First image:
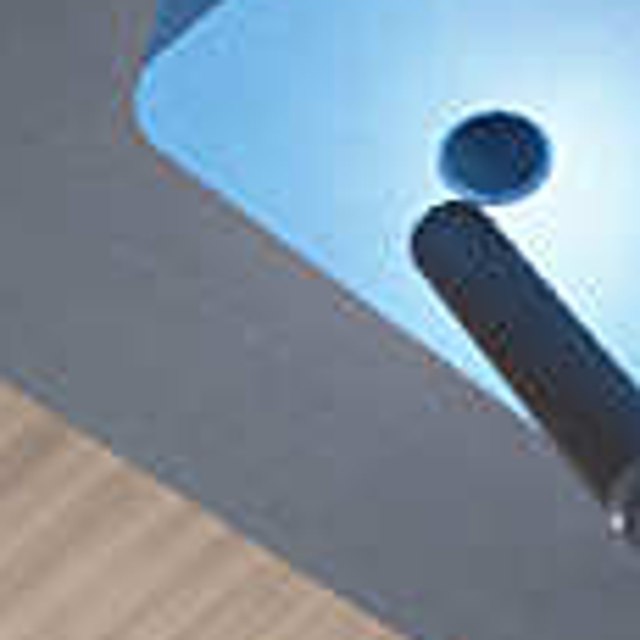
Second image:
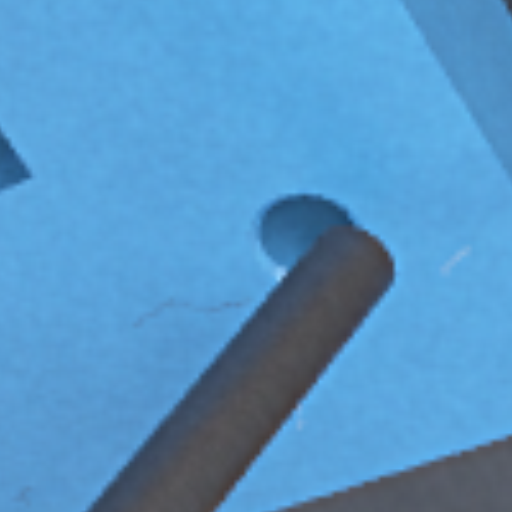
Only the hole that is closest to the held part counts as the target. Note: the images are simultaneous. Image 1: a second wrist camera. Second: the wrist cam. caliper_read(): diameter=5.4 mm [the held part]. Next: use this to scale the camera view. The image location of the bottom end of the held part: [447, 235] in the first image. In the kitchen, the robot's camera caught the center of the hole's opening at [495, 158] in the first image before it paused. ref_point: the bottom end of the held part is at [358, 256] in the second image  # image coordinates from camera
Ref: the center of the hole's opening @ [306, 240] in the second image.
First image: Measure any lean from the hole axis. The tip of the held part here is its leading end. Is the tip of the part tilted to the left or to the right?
The tip is tilted to the left.

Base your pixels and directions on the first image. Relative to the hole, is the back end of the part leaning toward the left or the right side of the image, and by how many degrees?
Toward the right side, 19 degrees

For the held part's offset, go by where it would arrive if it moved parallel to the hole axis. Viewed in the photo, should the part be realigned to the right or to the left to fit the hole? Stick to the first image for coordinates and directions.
Right

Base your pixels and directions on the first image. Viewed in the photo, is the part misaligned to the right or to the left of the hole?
Left

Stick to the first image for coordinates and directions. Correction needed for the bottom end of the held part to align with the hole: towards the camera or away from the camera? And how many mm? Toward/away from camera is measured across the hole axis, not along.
Towards, 2.8 mm

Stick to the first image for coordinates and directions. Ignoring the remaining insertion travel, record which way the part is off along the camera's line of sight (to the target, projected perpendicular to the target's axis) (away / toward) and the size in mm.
Away, 2.8 mm

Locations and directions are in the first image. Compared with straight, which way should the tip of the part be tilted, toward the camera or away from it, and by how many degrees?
Toward the camera, 8°

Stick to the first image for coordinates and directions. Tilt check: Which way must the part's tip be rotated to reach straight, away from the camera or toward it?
The tip must be rotated 8° toward the camera.
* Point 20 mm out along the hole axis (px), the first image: [500, 350]
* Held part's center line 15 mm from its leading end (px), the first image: [536, 343]
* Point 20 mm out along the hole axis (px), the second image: [270, 437]
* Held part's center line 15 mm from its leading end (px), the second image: [242, 398]
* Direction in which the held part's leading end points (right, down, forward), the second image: [0.59, -0.54, 0.60]
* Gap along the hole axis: 4.3 mm
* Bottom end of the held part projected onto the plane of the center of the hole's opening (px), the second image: [363, 217]
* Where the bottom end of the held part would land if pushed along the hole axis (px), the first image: [448, 197]
